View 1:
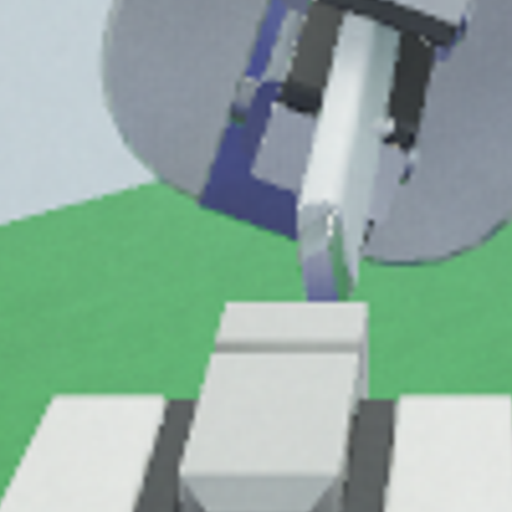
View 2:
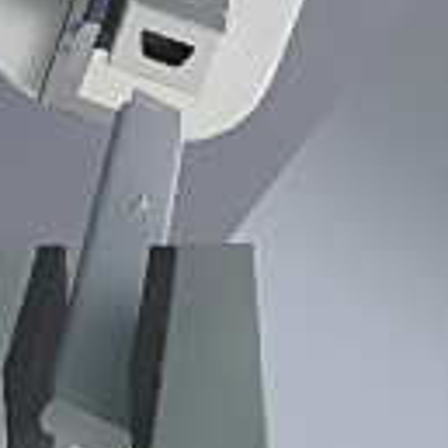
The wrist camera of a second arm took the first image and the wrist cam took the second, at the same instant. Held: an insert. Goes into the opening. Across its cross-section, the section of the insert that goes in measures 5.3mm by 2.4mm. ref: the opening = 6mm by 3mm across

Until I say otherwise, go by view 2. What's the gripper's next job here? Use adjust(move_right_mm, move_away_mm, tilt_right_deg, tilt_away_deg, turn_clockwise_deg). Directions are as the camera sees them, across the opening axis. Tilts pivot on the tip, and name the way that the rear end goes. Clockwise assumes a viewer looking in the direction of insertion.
adjust(-0.1, -0.2, 0, 0, -8)
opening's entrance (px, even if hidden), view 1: [300, 389]
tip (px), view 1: [319, 281]
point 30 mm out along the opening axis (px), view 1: [337, 205]
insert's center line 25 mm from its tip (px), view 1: [347, 147]
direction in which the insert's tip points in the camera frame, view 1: [0.00, 0.39, -0.92]
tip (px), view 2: [154, 106]
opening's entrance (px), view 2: [164, 50]
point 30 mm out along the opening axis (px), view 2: [141, 158]
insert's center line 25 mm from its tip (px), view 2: [132, 208]
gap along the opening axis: 16.1 mm
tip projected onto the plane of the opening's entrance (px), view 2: [165, 51]
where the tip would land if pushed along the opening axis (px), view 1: [297, 386]
